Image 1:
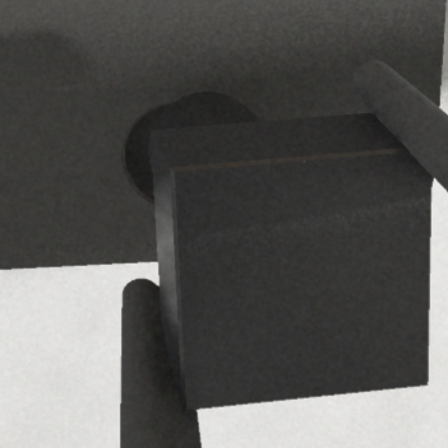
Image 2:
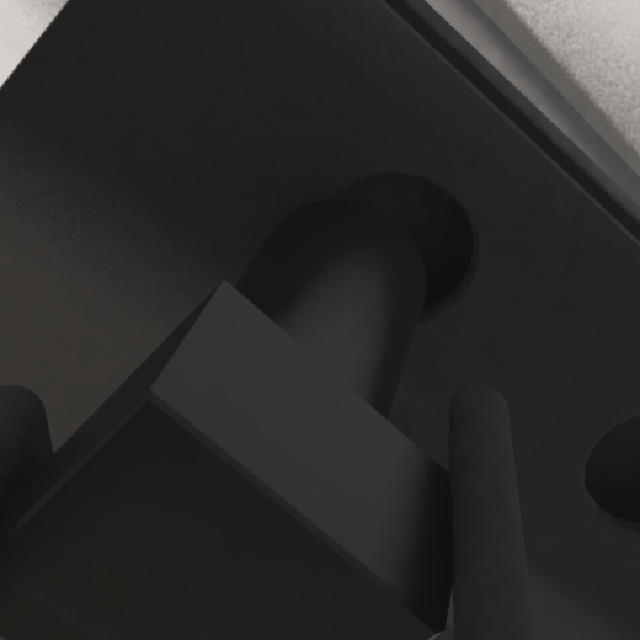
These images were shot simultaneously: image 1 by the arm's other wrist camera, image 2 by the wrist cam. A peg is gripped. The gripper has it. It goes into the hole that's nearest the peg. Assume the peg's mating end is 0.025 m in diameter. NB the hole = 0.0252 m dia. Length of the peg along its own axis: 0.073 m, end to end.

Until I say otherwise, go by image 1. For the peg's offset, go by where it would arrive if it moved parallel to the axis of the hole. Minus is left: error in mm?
6.0 mm

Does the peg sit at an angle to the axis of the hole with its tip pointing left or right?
Left

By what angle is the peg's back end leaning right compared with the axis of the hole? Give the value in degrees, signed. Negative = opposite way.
6

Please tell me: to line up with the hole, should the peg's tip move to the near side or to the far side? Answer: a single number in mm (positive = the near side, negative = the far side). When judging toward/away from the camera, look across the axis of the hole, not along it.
-4.1

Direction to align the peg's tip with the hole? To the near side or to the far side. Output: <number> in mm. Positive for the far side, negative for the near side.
4.1

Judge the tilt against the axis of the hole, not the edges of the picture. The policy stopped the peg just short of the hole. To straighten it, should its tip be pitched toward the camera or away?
Its tip should be pitched toward the camera.

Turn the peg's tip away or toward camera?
toward
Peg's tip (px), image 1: (205,148)
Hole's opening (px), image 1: (179,156)
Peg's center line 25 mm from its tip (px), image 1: (229,180)
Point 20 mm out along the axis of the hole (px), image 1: (185,190)
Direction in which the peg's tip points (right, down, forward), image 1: [-0.09, -0.21, 0.97]
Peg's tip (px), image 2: (342,278)
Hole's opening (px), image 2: (393,251)
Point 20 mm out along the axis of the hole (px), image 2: (389,309)
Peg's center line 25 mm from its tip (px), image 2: (303,361)
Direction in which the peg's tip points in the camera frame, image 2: [0.13, -0.47, 0.87]
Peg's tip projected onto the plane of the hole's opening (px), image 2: (346,251)
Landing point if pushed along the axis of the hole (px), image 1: (201,134)
